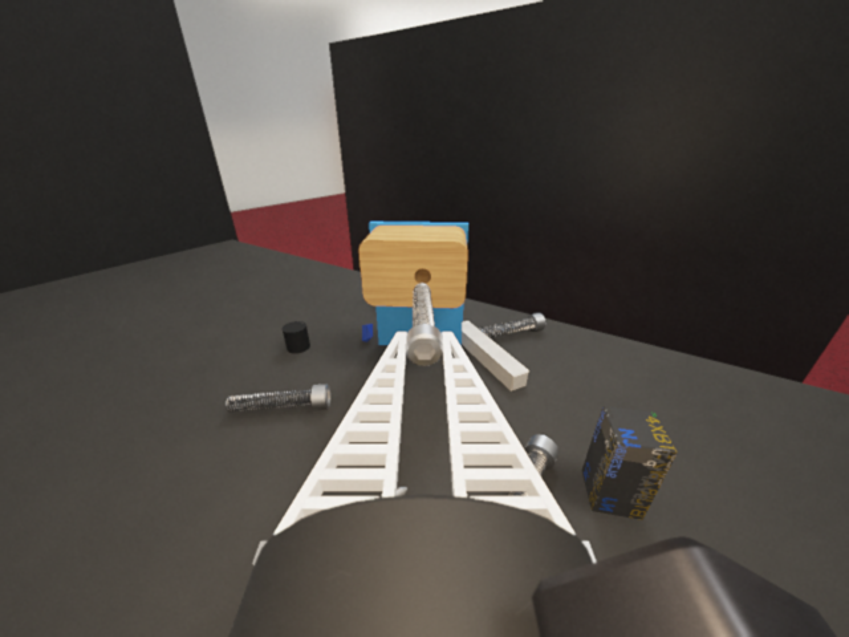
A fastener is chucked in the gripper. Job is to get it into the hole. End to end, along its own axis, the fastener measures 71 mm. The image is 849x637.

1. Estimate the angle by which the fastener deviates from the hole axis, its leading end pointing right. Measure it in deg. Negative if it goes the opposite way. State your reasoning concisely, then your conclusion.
Leading end at (421, 291)
50 mm back along its center line: (423, 329)
If it were straight, that would be at (414, 328)
The difference has a component of 9.4 px right
At about 1.87 px/mm, that's 9.4 / 1.87 = 5.0 mm
Its back end leans asin(5.0 / 50) = 6° that way, so its leading end points left
Answer: -6
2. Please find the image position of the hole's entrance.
(422, 276)
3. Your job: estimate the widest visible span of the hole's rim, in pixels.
17 px
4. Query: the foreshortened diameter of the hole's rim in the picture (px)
16 px
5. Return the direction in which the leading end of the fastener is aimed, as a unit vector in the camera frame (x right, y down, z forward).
[-0.03, -0.48, 0.88]
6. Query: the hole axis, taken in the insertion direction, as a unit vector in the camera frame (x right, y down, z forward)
[0.08, -0.47, 0.88]
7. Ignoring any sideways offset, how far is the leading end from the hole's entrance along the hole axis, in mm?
Unclear at this size: roughly 23 to 49 mm. A closer look would help.
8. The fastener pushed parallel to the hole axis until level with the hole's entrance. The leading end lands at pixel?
(424, 276)
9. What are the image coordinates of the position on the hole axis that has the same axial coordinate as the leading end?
(419, 290)
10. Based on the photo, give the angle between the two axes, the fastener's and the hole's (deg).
6°
